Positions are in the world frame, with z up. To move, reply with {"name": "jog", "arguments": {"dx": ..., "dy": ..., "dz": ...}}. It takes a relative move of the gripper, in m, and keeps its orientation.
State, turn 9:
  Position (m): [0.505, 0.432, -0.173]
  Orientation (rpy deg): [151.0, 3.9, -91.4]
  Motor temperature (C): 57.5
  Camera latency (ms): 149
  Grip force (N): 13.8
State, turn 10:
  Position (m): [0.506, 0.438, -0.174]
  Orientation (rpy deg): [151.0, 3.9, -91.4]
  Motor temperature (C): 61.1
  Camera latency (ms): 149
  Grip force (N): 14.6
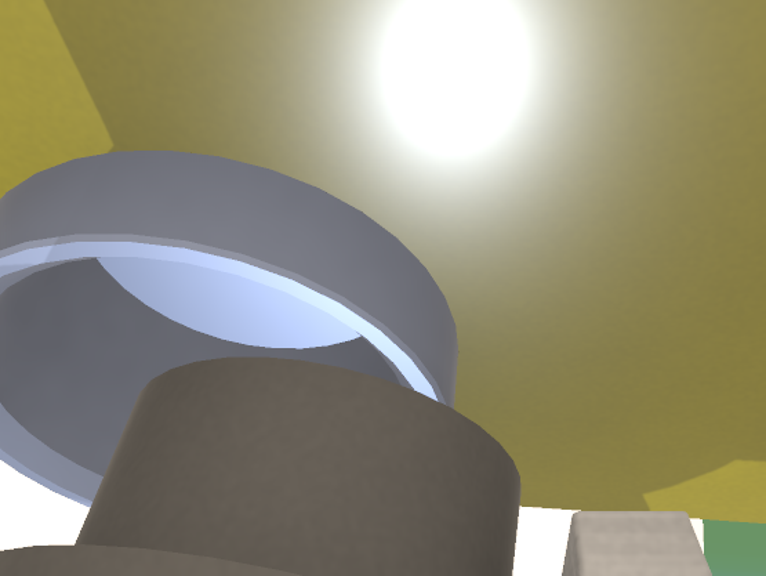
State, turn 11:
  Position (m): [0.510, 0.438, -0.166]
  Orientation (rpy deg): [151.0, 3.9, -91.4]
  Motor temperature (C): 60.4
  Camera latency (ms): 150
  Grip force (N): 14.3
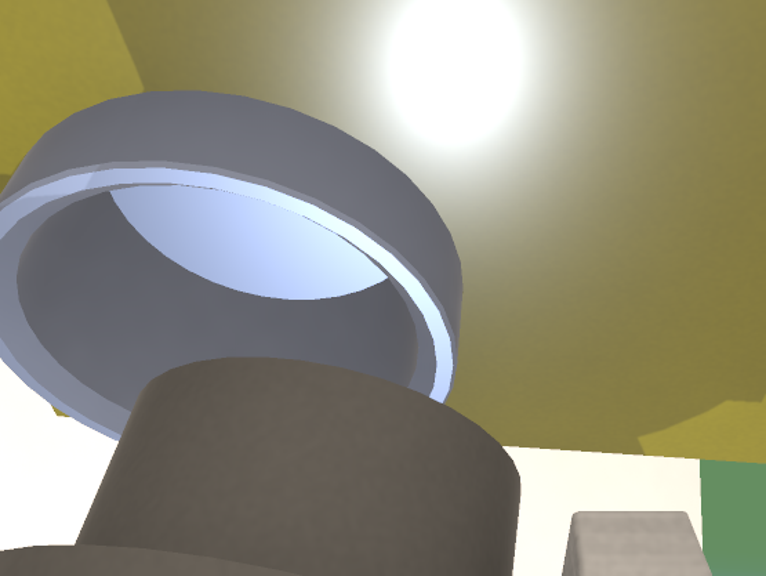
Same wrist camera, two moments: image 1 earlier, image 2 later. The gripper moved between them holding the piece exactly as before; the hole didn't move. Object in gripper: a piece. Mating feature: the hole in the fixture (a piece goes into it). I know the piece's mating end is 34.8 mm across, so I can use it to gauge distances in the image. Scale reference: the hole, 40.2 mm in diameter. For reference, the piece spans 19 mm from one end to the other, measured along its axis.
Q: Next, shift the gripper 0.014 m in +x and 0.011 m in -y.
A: {"name": "jog", "arguments": {"dx": 0.014, "dy": -0.011, "dz": 0.000}}
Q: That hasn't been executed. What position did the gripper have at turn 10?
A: [0.506, 0.438, -0.174]
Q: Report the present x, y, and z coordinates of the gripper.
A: [0.510, 0.438, -0.166]
